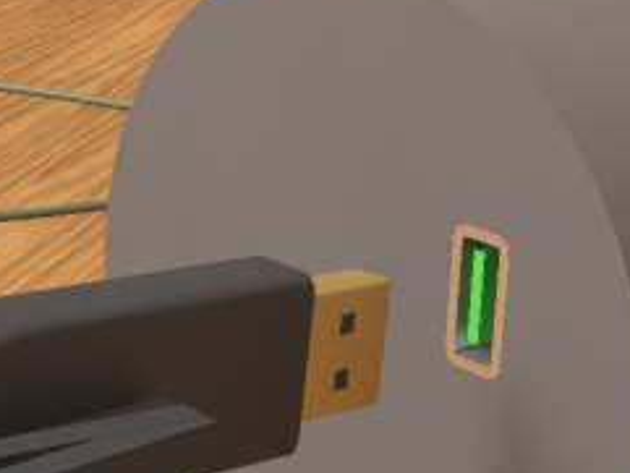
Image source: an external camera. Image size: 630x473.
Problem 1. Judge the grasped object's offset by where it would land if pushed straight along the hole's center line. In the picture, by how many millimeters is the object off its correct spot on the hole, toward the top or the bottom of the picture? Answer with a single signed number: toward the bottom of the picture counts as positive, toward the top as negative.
+0.7 mm
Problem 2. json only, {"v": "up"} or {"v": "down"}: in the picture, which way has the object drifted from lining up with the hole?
{"v": "down"}
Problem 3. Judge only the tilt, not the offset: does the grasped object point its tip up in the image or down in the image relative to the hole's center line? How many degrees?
2° down
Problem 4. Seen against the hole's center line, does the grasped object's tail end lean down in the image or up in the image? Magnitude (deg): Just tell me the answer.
2° up
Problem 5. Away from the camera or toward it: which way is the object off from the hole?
toward
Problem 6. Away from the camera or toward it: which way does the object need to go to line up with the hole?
away
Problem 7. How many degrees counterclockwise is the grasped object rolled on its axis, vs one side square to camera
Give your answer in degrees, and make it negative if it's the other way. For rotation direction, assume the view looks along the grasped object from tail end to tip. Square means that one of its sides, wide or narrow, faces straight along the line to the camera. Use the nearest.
-25
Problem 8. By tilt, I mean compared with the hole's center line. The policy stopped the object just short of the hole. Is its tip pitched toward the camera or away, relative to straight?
Its tip is pitched away from the camera.
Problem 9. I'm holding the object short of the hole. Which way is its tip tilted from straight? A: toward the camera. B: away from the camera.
B
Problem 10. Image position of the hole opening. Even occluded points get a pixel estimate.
(476, 301)
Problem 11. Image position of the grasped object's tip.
(368, 335)
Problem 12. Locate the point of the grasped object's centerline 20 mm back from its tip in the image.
(213, 367)
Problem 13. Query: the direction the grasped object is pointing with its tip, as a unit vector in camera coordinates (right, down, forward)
[0.76, -0.07, 0.64]
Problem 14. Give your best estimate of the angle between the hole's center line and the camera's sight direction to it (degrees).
45
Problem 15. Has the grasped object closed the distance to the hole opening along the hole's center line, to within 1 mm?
No
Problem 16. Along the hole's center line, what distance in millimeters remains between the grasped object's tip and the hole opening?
18.0 mm
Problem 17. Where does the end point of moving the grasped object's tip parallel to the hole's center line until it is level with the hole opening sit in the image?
(502, 302)
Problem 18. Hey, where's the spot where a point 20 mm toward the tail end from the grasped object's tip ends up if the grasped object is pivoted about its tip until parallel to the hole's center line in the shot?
(201, 376)
